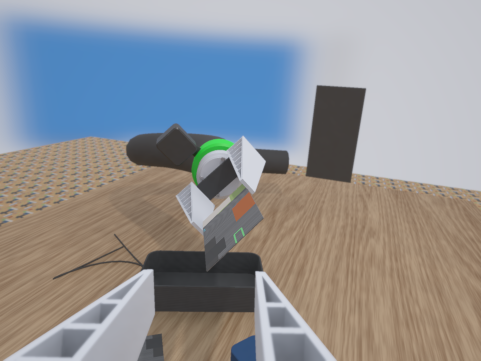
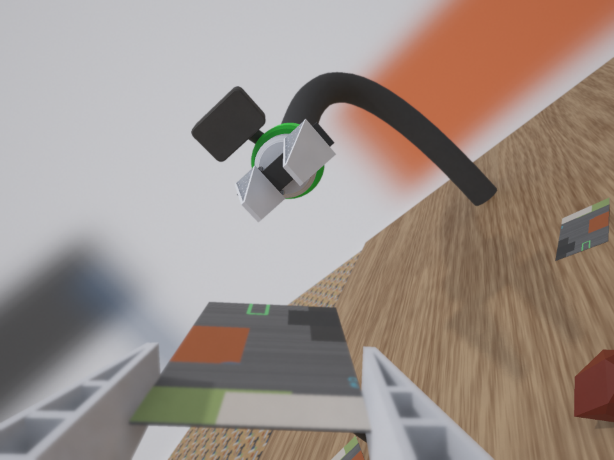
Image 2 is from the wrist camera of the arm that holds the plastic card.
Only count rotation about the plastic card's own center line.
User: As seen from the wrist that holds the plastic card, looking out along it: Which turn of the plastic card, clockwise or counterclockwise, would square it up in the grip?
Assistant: Counterclockwise
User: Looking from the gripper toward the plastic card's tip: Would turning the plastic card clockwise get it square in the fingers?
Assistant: No
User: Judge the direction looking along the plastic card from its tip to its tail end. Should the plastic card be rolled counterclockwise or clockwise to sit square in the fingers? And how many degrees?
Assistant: Clockwise, 2 degrees
